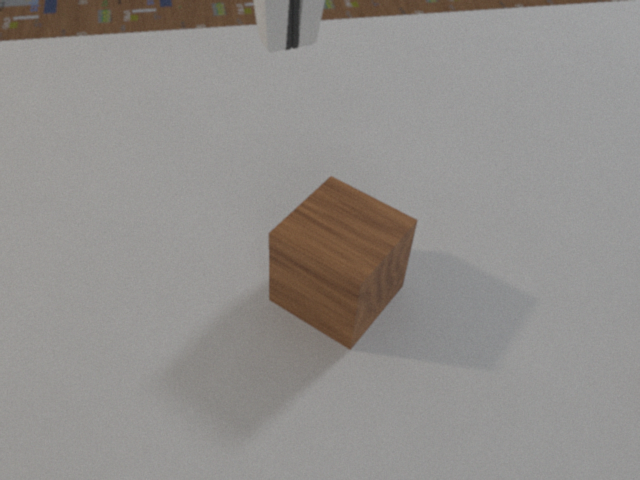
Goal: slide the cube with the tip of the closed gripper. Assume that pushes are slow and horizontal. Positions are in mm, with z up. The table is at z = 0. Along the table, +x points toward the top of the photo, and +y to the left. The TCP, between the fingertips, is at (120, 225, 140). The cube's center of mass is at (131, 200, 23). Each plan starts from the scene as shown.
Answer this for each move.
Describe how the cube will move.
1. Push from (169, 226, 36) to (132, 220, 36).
It slides, and turns counterclockwise by about 20° (seen from above).
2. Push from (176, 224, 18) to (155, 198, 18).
It slides, and turns clockwise by about 25° (seen from above).
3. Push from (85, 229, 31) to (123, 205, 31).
It slides along with almost no turn.
